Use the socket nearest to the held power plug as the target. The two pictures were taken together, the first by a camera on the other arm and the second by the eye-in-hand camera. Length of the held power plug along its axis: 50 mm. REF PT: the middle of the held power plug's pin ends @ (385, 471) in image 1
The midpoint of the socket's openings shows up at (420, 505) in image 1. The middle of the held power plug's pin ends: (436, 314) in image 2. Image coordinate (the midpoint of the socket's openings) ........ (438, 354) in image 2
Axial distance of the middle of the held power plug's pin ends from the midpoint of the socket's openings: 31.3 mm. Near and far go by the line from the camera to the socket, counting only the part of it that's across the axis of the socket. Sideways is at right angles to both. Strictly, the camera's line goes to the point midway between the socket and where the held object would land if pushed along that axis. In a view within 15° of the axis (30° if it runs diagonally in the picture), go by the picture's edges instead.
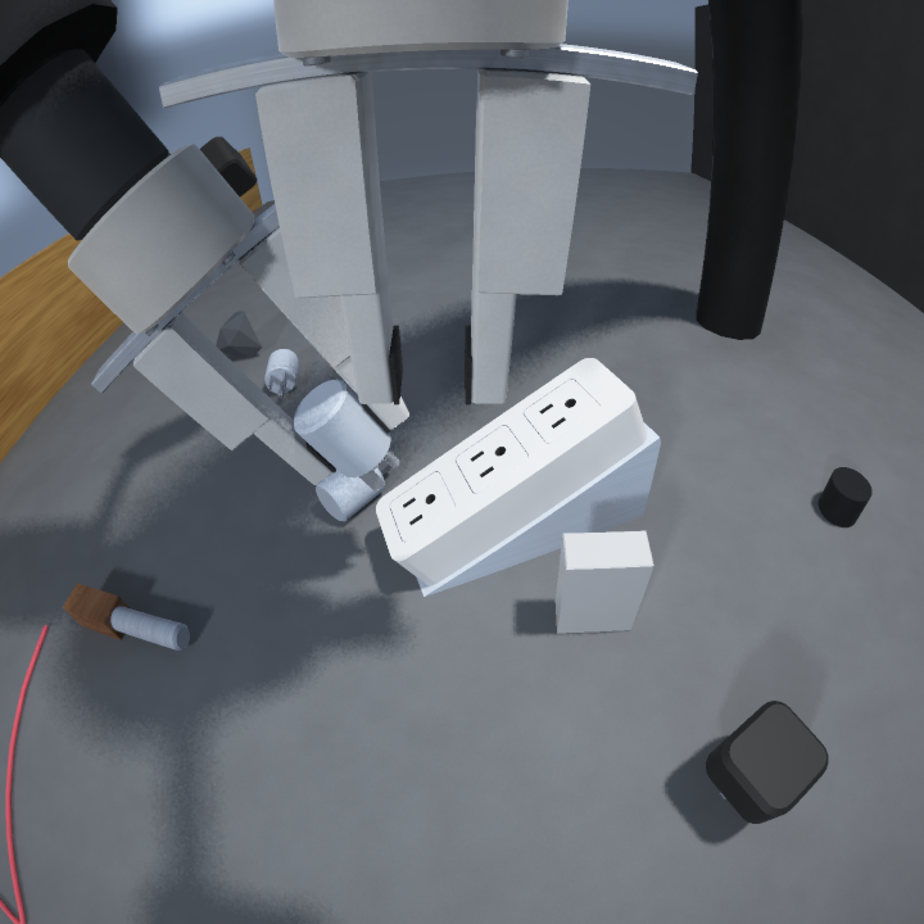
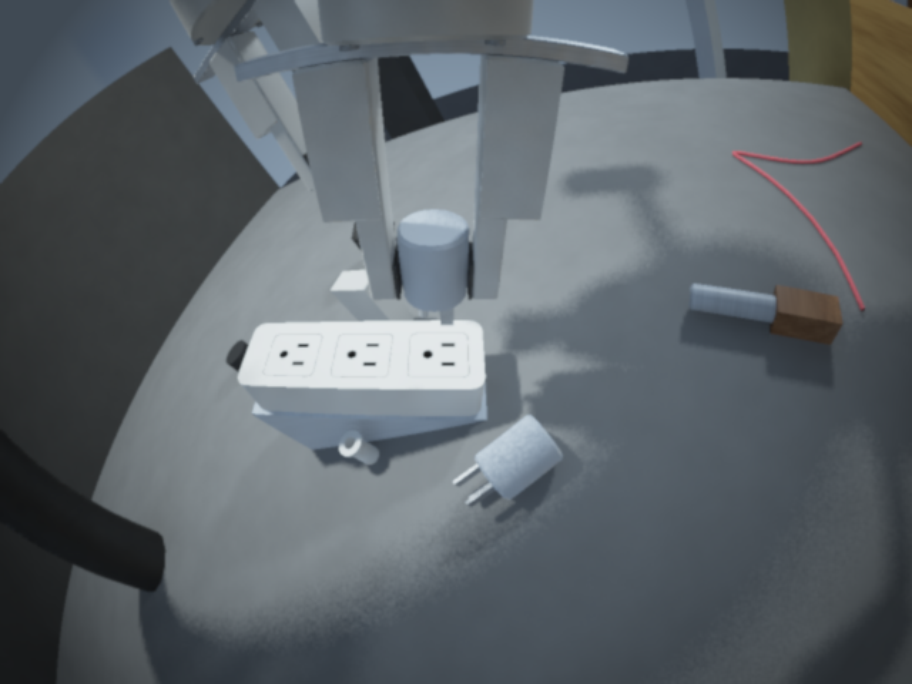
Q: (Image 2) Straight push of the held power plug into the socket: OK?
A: Yes. It's lined up and straight, so push it straight in.
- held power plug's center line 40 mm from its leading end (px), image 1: (331, 418)
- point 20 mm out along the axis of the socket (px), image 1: (399, 484)
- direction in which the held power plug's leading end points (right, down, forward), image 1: [0.46, 0.56, 0.69]
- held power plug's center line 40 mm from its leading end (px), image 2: (433, 246)
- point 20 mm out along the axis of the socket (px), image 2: (437, 330)
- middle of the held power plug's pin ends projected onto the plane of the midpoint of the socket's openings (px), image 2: (438, 354)
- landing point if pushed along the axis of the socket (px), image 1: (420, 505)
